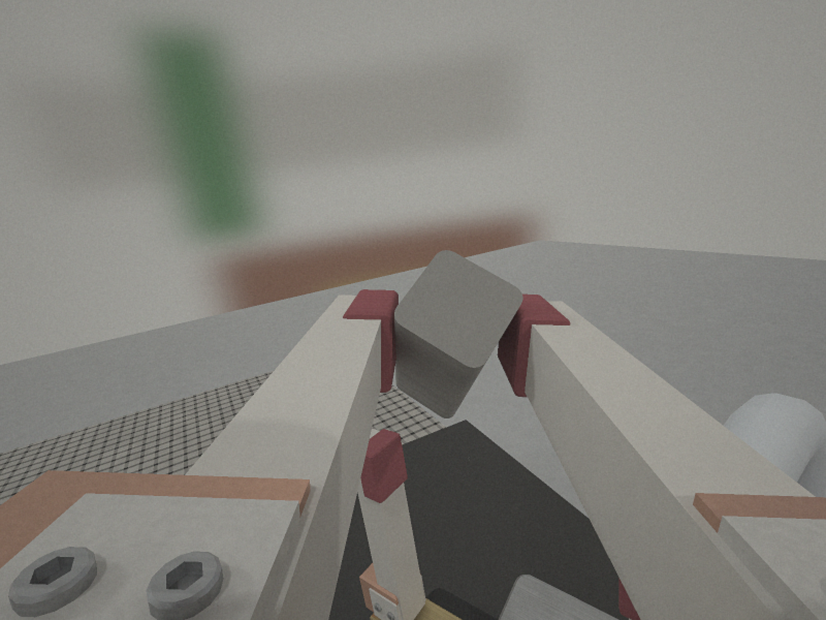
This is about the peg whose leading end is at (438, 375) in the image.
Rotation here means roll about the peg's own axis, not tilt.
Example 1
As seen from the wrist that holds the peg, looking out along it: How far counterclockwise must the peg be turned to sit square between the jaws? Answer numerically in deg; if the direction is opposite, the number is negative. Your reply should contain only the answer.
31
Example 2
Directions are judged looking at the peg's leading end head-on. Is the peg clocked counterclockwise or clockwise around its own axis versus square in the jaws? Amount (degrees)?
31 degrees counterclockwise
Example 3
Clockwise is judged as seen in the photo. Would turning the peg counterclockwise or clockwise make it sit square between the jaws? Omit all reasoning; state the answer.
Counterclockwise
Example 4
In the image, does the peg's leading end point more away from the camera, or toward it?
Away
